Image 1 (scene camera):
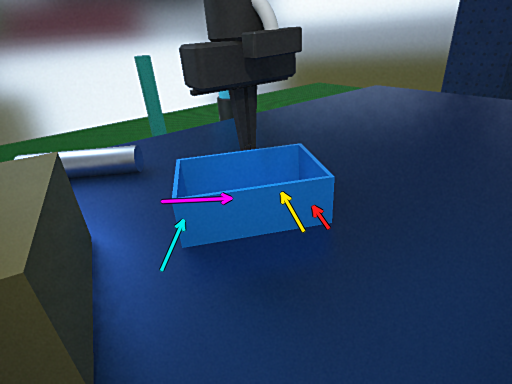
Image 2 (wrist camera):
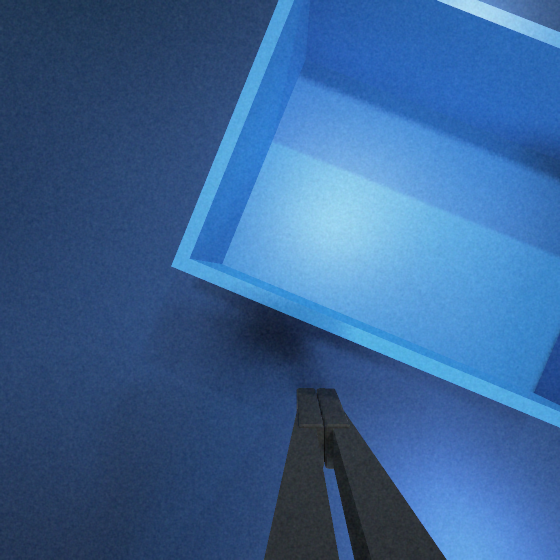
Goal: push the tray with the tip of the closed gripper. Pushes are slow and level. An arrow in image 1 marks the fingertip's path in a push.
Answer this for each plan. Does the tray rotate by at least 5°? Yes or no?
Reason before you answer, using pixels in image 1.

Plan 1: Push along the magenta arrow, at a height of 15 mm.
Center of mass: (249, 194)
Path: (162, 201) to (230, 198)
The line of the push goes through the center of mass.
That leaves almost no lever to turn it.
Answer: No
